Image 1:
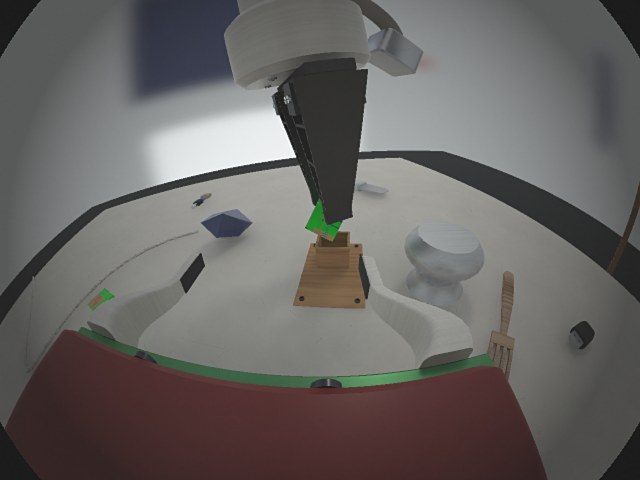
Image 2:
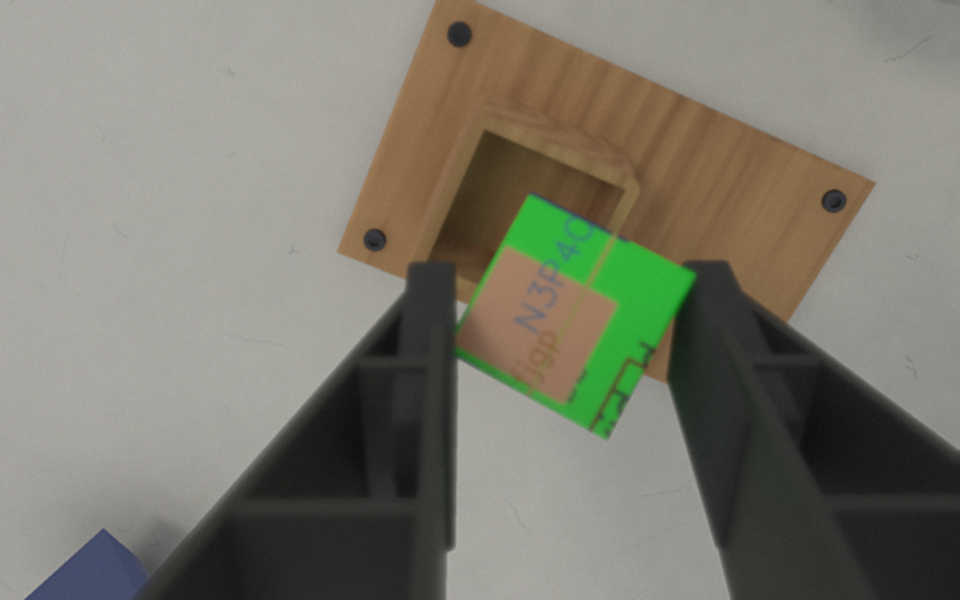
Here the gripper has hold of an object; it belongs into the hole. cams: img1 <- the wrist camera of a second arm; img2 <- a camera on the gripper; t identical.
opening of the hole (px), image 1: [333, 239]
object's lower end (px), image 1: [320, 232]
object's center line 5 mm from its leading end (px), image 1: [322, 226]
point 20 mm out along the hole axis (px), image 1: [332, 217]
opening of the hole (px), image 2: [523, 227]
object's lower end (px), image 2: [575, 339]
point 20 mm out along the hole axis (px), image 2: [527, 278]
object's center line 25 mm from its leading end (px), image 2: [569, 317]
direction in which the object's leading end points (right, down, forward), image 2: [0.13, 0.15, 0.98]
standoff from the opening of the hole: 0.0128 m
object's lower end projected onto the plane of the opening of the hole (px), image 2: [569, 303]
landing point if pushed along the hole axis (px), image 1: [320, 247]

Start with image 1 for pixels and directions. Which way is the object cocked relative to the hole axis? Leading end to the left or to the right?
left

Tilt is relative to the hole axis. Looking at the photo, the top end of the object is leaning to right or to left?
right

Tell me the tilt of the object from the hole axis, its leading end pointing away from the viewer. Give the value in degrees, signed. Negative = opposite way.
-18

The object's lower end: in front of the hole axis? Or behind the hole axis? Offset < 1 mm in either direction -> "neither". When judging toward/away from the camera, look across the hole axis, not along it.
in front

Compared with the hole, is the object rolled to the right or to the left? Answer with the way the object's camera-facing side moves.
left

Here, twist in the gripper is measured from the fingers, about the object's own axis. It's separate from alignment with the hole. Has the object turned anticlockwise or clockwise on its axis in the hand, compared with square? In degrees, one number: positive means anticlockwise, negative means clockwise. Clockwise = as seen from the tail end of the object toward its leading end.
-29

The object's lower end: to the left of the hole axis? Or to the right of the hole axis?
left

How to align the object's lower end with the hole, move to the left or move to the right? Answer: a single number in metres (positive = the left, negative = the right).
-0.0101

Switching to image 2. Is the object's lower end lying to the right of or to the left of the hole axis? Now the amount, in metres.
right, 0.0057 m

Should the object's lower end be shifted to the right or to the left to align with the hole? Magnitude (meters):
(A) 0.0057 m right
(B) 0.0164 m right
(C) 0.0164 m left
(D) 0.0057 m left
D
